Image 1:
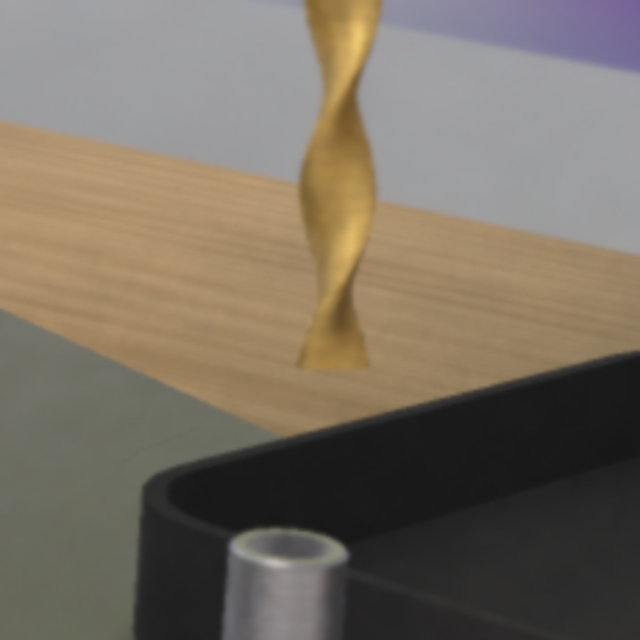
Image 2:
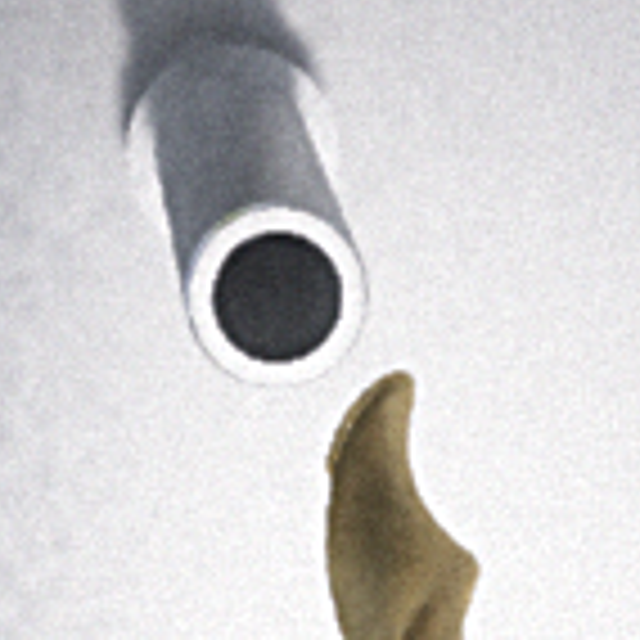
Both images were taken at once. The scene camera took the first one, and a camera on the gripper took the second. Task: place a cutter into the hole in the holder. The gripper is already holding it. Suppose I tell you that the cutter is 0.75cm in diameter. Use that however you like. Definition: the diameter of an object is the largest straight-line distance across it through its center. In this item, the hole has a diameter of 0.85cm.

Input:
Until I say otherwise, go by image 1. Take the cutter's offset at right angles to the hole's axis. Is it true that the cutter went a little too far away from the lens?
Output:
No
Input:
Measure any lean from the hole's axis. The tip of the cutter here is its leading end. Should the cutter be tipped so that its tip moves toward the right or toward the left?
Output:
Its tip should move toward the left.
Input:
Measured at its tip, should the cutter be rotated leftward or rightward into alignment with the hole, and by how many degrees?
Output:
Leftward, 3.1°
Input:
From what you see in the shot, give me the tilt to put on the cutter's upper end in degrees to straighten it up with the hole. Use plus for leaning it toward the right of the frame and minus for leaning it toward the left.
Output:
3.1°
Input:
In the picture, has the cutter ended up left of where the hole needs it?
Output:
No
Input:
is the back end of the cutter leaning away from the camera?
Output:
yes
